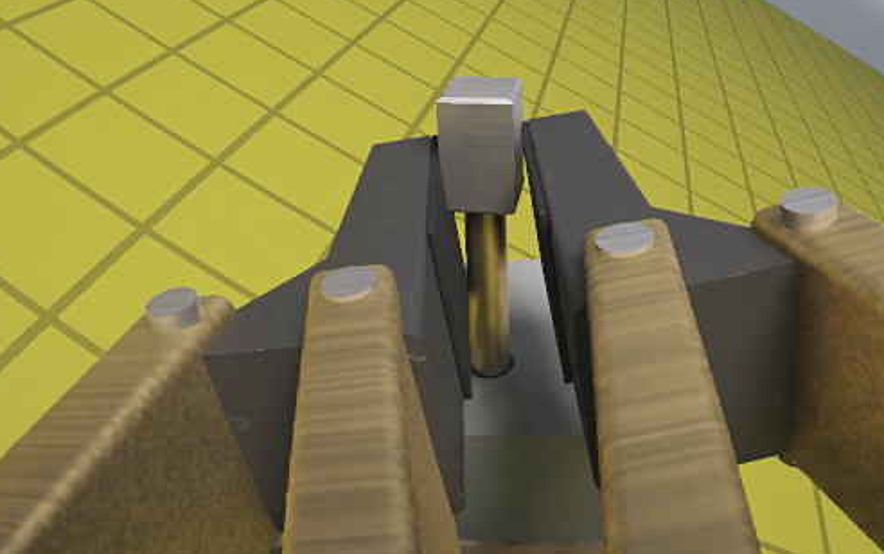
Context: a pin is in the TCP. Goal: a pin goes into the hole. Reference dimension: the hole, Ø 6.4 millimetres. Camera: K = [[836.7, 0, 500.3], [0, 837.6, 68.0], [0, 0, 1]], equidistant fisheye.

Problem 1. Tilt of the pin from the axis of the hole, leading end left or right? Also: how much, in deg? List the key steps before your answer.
Leading end at (491, 371)
30 mm back along its center line: (483, 166)
If it were straight, that would be at (450, 169)
The difference has a component of 33.0 px right
At about 8.56 px/mm, that's 33.0 / 8.56 = 3.9 mm
Its tail end leans asin(3.9 / 30) = 7° that way, so its leading end points left
Answer: 7 degrees left
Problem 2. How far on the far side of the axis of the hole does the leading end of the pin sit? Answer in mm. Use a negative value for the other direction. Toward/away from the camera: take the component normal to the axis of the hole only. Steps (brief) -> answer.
Leading end at (491, 371), hole at (491, 364)
Gap along the axis ≈ 1.3 mm
Pushed straight in, it lands at (492, 379)
Its miss has a component of 14.7 px to the near side
Scale that way ≈ 4.4 px/mm
Offset = 14.7 / 4.4 = 3.3 mm
Answer: -3.3
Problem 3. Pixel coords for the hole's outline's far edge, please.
(489, 351)
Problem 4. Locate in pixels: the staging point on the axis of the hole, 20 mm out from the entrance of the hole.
(466, 239)
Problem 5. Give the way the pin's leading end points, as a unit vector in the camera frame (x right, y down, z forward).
[0.03, 0.96, 0.29]
